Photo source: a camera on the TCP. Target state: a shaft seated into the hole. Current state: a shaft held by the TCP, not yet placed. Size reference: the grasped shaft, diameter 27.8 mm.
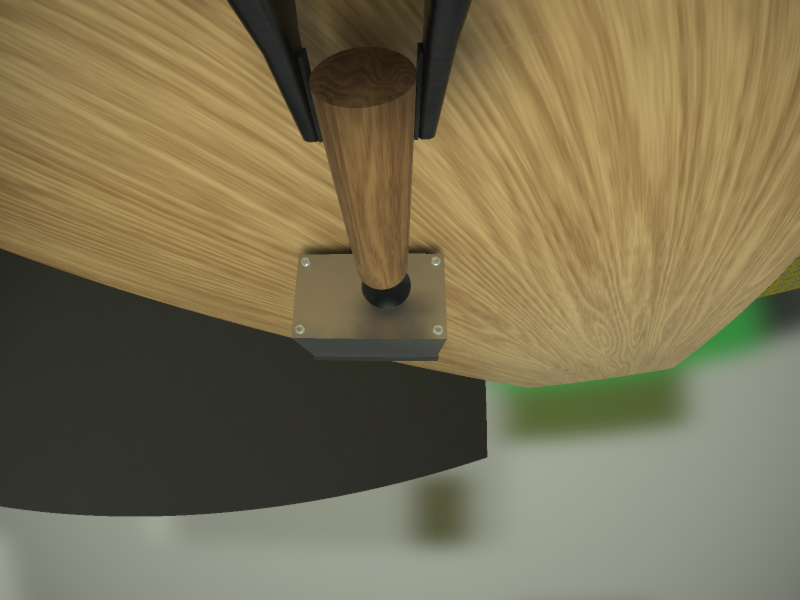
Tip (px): [382, 265]
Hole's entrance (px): [386, 285]
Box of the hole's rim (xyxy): [361, 262, 410, 308]
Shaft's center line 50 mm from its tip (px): [377, 218]
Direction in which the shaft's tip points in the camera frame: [0.00, 0.31, 0.95]
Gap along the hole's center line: 3.1 cm
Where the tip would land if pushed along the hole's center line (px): [384, 285]
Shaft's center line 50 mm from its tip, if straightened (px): [377, 218]
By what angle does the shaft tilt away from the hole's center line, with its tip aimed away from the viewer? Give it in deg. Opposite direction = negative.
0
